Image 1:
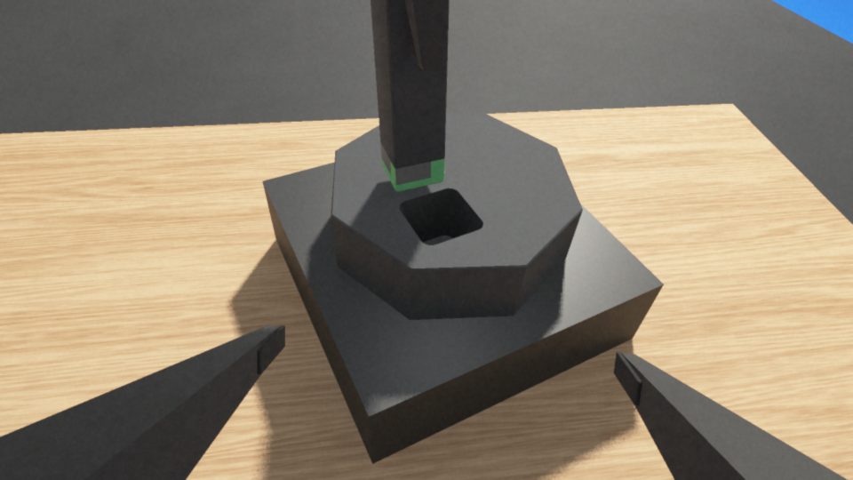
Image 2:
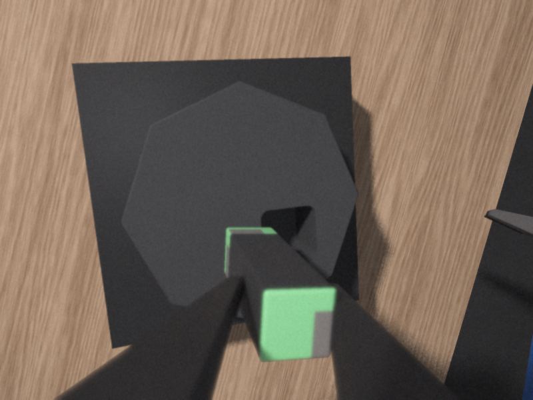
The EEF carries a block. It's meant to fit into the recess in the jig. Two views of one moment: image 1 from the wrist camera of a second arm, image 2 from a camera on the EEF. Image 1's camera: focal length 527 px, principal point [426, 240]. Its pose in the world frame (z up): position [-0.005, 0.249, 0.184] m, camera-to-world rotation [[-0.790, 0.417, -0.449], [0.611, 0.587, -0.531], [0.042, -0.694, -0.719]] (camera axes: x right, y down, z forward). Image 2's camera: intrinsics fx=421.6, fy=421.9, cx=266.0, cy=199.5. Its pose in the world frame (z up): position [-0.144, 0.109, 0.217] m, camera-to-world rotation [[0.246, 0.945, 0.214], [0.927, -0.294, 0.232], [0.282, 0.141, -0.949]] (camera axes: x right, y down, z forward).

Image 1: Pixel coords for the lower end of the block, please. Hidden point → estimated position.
[412, 173]

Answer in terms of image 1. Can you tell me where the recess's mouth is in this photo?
[440, 215]

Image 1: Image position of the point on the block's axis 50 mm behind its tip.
[409, 31]

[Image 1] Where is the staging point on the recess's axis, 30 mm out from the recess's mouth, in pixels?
[447, 141]

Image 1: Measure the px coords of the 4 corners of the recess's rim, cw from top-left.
[395, 203], [453, 186], [487, 226], [425, 248]

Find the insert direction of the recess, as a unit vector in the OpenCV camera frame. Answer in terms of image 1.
[-0.04, 0.69, 0.72]

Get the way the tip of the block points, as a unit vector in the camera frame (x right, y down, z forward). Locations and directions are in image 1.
[0.00, 0.72, 0.69]

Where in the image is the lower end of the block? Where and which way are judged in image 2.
[248, 249]

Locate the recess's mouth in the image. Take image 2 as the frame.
[289, 236]

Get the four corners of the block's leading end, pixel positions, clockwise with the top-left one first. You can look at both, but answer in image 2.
[228, 229], [270, 229], [267, 269], [226, 270]

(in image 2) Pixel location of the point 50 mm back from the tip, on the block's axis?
[283, 303]

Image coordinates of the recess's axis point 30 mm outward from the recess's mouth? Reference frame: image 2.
[320, 256]

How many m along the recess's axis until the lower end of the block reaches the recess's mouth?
0.0048 m

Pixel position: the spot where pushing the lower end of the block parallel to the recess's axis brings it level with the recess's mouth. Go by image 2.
[245, 246]

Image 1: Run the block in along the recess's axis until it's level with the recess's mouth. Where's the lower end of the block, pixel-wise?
[412, 184]

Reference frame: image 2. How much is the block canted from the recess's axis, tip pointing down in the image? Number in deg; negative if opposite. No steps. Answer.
-1.3

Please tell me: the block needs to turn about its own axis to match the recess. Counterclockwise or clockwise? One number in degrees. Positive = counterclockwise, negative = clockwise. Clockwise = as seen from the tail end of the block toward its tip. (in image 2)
7.2

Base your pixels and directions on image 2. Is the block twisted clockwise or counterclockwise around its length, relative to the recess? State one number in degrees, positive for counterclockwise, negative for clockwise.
-7.2

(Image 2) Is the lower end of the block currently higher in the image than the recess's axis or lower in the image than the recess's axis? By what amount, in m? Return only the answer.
Lower, 0.0030 m

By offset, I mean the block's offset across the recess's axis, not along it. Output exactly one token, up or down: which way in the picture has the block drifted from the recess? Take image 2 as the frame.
down
